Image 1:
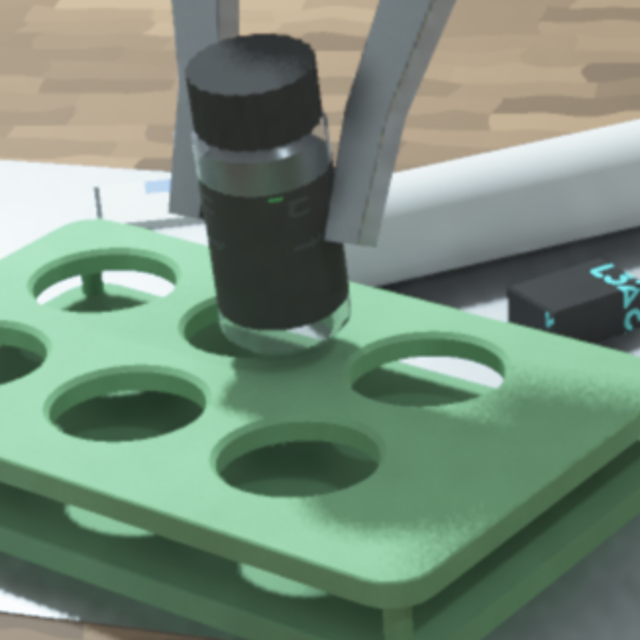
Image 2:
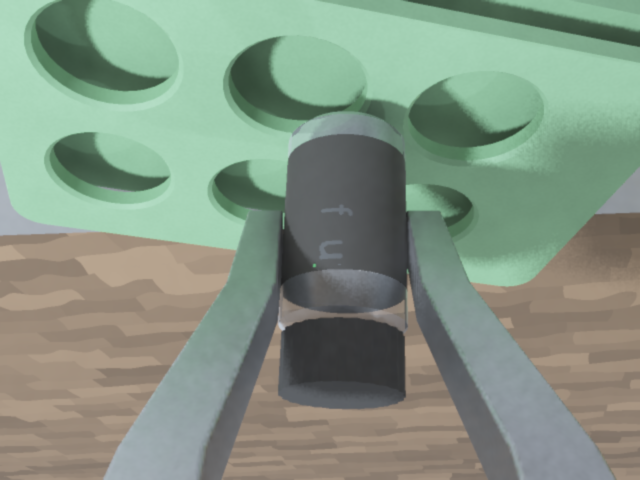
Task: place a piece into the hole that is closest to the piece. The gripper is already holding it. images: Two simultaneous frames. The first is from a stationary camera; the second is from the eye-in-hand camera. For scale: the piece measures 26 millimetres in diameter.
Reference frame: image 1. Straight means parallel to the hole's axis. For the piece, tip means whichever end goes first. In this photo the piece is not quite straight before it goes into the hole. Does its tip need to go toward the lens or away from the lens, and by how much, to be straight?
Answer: Toward the lens, 7°
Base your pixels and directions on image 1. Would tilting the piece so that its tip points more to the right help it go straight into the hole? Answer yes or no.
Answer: no
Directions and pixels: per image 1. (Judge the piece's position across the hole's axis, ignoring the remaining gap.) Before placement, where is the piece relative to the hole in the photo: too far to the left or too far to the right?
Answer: It's too far to the right.
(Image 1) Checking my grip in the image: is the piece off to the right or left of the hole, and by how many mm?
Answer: Right, 5.7 mm
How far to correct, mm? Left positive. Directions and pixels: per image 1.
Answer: 5.7 mm
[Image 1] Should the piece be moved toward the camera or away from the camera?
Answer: away from the camera
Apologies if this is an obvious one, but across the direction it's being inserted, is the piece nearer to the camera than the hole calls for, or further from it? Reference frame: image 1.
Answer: nearer
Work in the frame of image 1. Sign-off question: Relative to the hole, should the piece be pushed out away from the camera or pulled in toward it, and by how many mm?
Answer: Out away from the camera, 13.2 mm
